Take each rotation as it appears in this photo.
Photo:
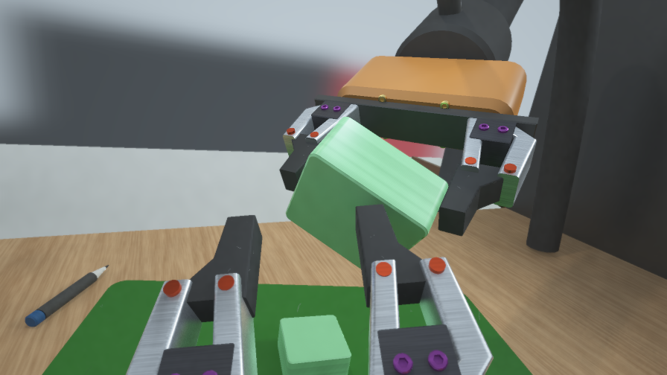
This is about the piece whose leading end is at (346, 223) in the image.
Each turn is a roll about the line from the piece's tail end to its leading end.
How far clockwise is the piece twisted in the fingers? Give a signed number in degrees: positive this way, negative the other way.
31
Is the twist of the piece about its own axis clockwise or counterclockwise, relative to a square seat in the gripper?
Clockwise
